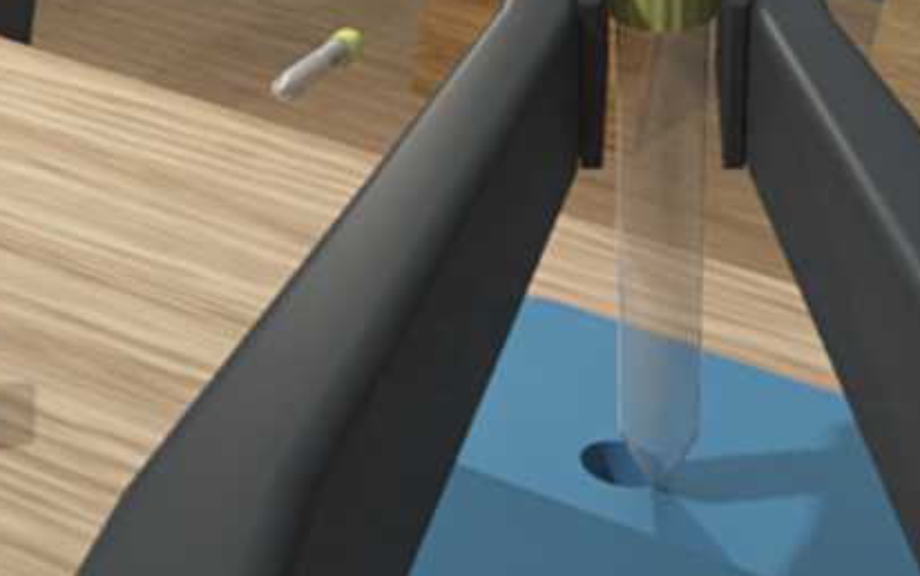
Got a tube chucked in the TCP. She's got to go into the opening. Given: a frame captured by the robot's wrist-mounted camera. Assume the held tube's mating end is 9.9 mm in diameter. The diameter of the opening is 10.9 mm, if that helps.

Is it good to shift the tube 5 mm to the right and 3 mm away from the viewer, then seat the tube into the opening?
Not yet. That move goes the wrong way. Tilt the tube's top 9° to the right and 15° away from the viewer, pivoting on its tip. Move the tube 5 mm to the left and 3 mm away from the viewer. Then push it straight in.

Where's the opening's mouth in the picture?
(622, 463)

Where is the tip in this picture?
(659, 481)

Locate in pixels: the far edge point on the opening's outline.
(627, 442)

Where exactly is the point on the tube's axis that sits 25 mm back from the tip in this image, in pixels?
(660, 318)

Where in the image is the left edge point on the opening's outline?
(580, 454)

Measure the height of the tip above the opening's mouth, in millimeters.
1

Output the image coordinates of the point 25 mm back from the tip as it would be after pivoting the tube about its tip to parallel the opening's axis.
(698, 295)

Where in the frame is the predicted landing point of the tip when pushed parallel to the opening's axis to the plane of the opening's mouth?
(658, 485)
